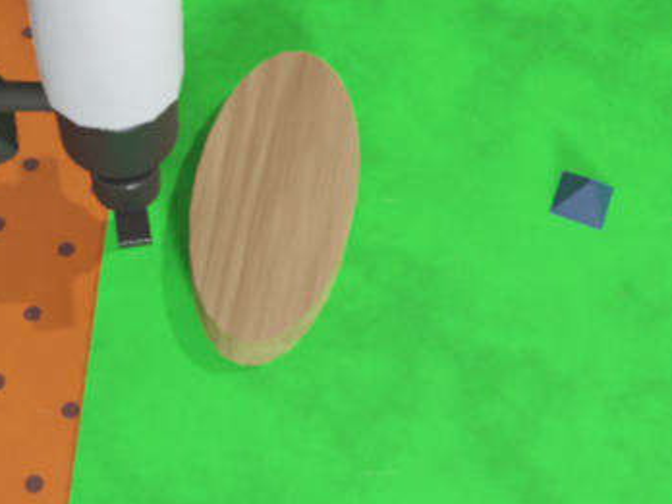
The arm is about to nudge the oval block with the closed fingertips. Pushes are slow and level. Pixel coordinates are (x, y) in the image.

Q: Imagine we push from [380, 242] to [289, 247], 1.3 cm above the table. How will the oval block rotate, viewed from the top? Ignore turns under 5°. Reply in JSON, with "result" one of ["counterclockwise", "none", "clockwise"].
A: {"result": "clockwise"}
